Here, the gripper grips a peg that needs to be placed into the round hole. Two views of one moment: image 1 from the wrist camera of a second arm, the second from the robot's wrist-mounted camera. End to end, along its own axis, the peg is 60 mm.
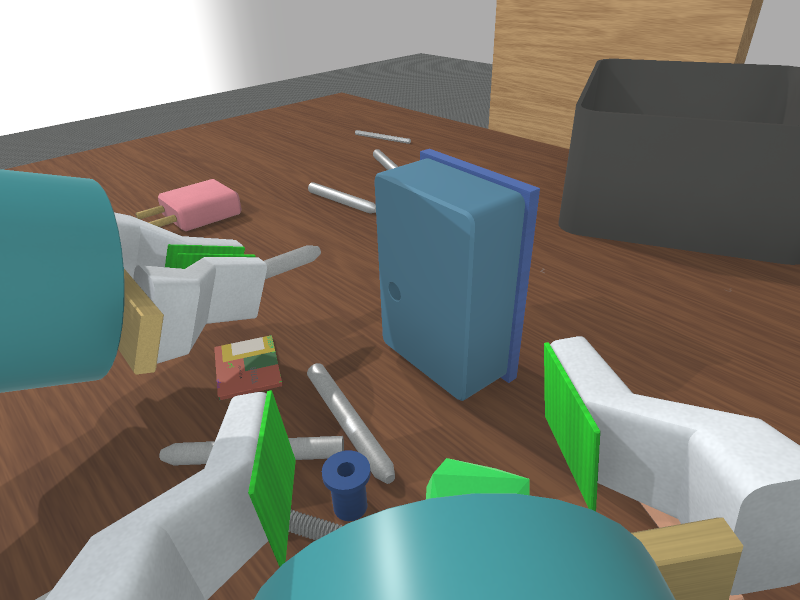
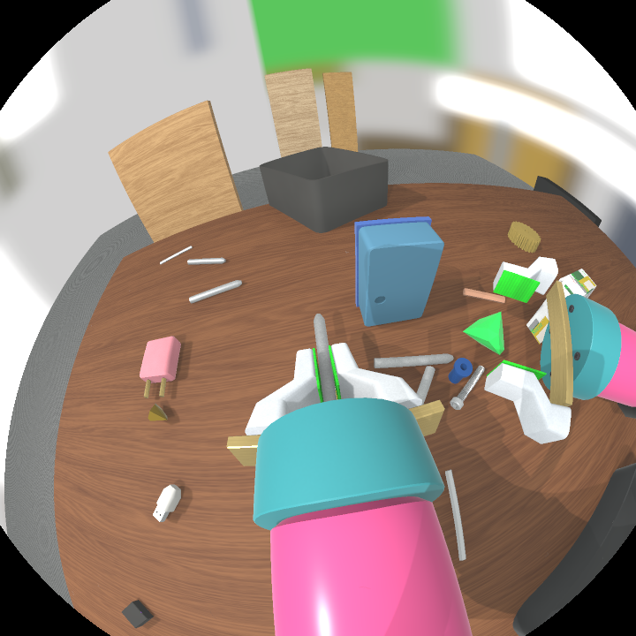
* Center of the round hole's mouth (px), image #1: [394, 291]
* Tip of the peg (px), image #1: [318, 250]
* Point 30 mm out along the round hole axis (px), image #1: [327, 321]
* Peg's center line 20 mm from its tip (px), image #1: [276, 265]
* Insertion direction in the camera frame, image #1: [0.78, -0.36, 0.51]
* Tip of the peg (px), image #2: [318, 315]
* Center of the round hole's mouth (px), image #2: [380, 300]
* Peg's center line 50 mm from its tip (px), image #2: [328, 388]
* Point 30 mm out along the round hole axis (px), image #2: [393, 336]
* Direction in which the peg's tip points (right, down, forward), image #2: [-0.11, -0.78, 0.61]
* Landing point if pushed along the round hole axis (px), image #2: [317, 307]
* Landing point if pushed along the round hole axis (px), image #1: [332, 245]
